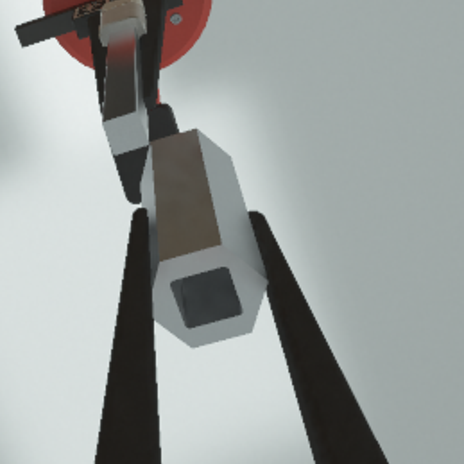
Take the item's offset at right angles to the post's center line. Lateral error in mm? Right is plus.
13 mm
